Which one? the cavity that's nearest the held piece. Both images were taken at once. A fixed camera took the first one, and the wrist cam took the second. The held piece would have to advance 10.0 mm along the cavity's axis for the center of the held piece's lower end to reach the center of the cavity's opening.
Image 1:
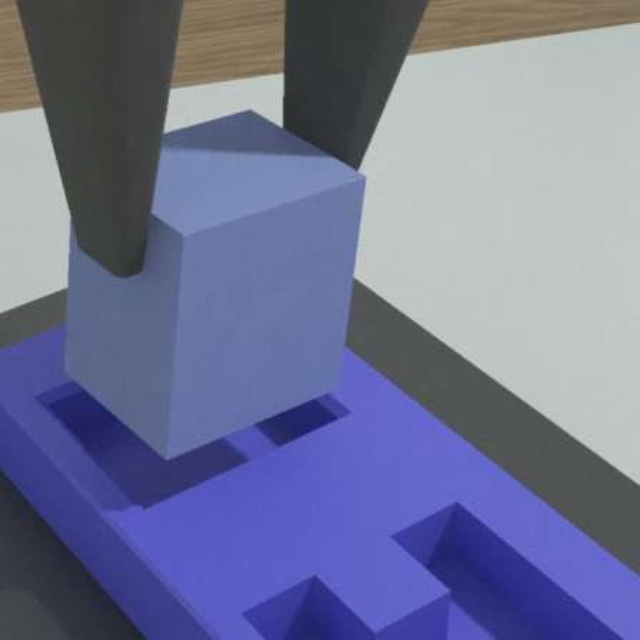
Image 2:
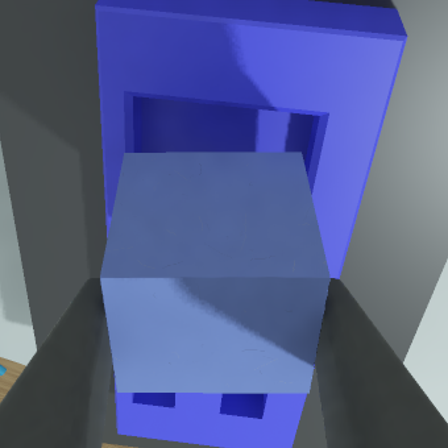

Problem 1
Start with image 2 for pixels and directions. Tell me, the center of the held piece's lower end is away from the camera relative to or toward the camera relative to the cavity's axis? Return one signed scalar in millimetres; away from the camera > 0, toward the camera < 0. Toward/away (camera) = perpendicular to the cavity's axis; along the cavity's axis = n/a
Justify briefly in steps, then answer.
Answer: Image 2: leading end at (212, 210), cavity at (219, 176)
Image 1: leading end at (201, 380), cavity at (190, 404)
Let g be the gap along the axis, d the offset away from image 2's camera, and s the offset to the right in image 2
s ≈ -0.3 mm
In image 2 it looks 9.4 mm out along the axis: 0.51 g + 0.86 d = 9.4
In image 1 it looks 5.0 mm out along the axis: 0.78 g - 0.54 d + 0.31 s = 5.0
Solving: g = 10.0 mm, d = 5.0 mm
Answer: 5.0

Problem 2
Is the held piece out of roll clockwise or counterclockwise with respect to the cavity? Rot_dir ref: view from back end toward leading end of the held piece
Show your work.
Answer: Across its leading end, its midline runs from (129, 210) to (294, 210)
Matched to the cavity, that would run from (129, 206) to (293, 215)
So it's rolled about 4° counterclockwise
Answer: Counterclockwise

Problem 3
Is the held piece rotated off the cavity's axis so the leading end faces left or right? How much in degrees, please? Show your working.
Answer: Leading end at (212, 210)
30 mm back along its center line: (213, 281)
If it were straight, that would be at (200, 280)
The difference has a component of 12.7 px right
At about 4.22 px/mm, that's 12.7 / 4.22 = 3.0 mm
Its back end leans asin(3.0 / 30) = 6° that way, so its leading end points left
Answer: Left, 6°
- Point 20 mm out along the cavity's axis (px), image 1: (189, 328)
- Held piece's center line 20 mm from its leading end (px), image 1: (208, 297)
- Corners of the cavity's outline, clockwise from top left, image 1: (45, 398), (231, 321), (339, 411), (144, 501)
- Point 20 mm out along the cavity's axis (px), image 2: (212, 216)
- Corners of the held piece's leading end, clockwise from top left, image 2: (124, 152), (301, 152), (288, 261), (134, 261)
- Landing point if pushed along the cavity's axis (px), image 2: (215, 191)
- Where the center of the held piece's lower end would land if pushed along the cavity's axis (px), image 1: (201, 418)
